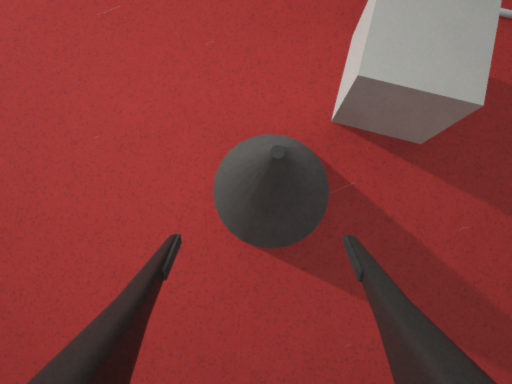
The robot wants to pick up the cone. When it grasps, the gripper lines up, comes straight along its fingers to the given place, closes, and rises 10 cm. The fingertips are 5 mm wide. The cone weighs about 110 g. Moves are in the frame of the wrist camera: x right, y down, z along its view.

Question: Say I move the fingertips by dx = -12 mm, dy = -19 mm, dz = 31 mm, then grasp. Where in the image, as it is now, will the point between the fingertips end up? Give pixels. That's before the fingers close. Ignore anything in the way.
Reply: [237, 192]

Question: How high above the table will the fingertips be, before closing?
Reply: 32 mm

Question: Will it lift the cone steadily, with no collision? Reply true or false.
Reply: false

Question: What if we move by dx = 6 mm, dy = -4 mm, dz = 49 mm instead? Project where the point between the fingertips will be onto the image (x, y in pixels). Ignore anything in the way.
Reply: [271, 219]

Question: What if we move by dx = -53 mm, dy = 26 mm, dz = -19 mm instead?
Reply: [114, 317]

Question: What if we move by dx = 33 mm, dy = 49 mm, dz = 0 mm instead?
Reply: [341, 355]

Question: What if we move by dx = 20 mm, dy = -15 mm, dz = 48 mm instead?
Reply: [294, 198]

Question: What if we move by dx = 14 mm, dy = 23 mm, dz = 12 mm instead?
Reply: [292, 285]

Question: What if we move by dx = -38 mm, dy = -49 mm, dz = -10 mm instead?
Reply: [164, 115]

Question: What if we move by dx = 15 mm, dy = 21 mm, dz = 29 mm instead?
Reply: [289, 270]
